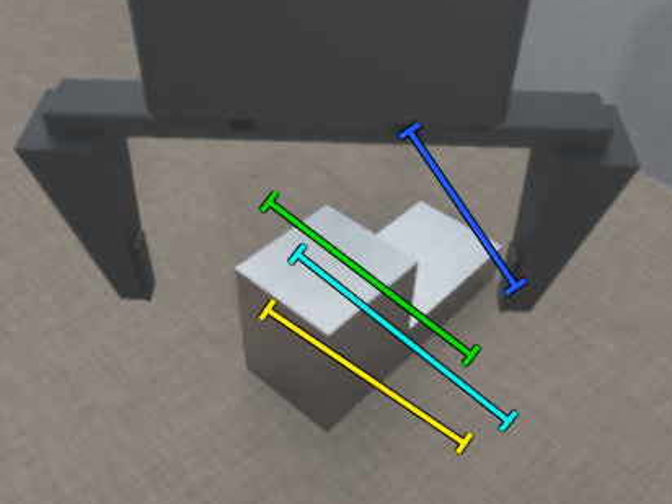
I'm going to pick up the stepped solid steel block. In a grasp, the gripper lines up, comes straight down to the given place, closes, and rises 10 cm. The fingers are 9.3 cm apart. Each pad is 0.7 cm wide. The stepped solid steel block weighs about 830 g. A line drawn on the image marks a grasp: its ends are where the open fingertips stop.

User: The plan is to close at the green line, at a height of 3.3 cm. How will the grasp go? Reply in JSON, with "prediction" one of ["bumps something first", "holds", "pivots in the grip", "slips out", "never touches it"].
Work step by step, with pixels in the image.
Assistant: Open fingertips: (268, 201) and (471, 355)
Way in: clear.
The fingers overlap it by 1.6 cm from their tips.
Width at the pads: 3.7 cm
Once gripped, the pads press on it head-on.
Weight: about 830 g
Center of mass: (357, 303), 0.4 cm horizontally from the middle of where it's gripped
The pads can hold that.
Answer: {"prediction": "holds"}
